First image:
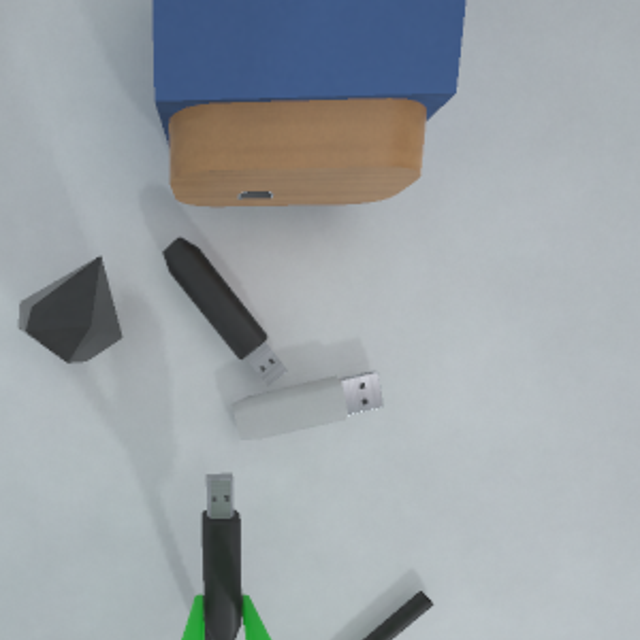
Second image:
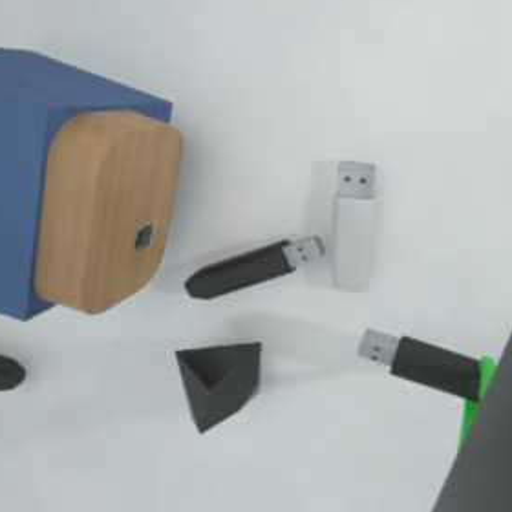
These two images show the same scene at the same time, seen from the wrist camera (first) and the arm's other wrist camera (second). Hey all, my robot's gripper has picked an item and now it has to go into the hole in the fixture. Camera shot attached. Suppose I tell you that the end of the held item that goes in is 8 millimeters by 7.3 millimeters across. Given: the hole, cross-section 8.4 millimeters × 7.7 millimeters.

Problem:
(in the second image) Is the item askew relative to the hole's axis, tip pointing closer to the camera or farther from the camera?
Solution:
Farther
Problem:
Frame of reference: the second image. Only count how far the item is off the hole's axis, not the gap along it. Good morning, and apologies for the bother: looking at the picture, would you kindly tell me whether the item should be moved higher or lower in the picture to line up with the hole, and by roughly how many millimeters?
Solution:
Higher, by 9.5 mm
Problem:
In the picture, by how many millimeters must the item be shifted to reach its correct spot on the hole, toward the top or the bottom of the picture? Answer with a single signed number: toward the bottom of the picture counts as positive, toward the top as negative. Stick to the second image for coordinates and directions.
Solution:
-9.5 mm
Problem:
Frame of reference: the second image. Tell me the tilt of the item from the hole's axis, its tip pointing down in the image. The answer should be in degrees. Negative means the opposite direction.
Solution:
0.4
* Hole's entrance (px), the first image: (255, 195)
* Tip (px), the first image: (219, 476)
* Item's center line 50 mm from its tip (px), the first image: (223, 628)
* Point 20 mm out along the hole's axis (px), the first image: (254, 274)
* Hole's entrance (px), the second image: (143, 237)
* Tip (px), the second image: (361, 342)
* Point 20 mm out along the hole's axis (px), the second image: (204, 258)
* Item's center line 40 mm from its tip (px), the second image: (474, 379)
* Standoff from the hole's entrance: 77.2 mm
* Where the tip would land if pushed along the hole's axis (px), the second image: (132, 265)
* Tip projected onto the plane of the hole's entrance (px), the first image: (221, 192)
